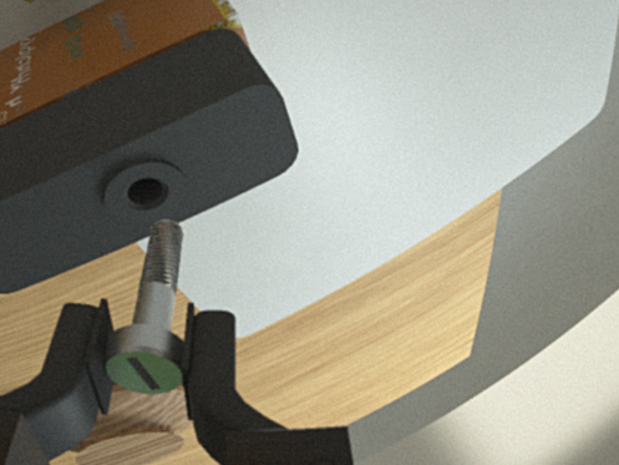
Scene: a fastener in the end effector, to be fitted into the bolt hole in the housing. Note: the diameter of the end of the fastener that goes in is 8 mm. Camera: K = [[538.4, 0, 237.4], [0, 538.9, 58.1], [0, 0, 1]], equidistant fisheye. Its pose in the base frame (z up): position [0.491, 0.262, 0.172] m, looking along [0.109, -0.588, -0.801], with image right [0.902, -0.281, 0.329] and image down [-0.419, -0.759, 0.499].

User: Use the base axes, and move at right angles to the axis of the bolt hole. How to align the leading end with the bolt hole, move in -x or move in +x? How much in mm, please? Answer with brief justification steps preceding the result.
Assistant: Move right ≈ -2.2 mm, along [0.98, -0.20, 0.00]
Move away from the camera ≈ -0.3 mm, along [-0.20, -0.98, 0.00]
x: -2.2 × 0.98 + -0.3 × -0.2 = -2.1 mm
Answer: -x, 2.1 mm
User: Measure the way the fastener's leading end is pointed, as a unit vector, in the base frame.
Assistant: [0.25, -0.28, -0.93]
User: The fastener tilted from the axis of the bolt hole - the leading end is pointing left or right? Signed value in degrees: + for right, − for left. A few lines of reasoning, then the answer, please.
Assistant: Leading end at (167, 231)
30 mm back along its center line: (151, 327)
If it were straight, that would be at (204, 337)
The difference has a component of 46.1 px left
At about 5.07 px/mm, that's 46.1 / 5.07 = 9.1 mm
Its back end leans asin(9.1 / 30) = 18° that way, so its leading end points right
Answer: +18
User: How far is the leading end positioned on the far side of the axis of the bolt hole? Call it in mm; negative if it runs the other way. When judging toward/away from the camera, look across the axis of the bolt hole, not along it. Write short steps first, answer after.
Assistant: Leading end at (167, 231), bolt hole at (146, 194)
Gap along the axis ≈ 13.3 mm
Pushed straight in, it lands at (154, 192)
Its miss has a component of 0.9 px away from the camera
Scale that way ≈ 2.74 px/mm
Offset = 0.9 / 2.74 = 0.3 mm
Answer: +0.3
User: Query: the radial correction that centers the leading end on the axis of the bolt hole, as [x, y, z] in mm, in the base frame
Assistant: [-2.1, 0.8, 0.0]
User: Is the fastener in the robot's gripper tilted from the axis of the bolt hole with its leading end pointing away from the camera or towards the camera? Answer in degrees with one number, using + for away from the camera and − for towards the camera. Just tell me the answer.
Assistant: +13
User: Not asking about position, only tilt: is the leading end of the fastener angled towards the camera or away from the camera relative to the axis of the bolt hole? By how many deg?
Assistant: away, 13°
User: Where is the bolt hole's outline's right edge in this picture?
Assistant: (163, 189)
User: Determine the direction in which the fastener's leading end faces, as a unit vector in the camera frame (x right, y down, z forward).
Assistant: [0.00, -0.36, 0.93]
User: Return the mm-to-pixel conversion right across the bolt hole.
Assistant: 3.9
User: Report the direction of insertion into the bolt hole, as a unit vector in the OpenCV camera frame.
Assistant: [-0.33, -0.50, 0.80]
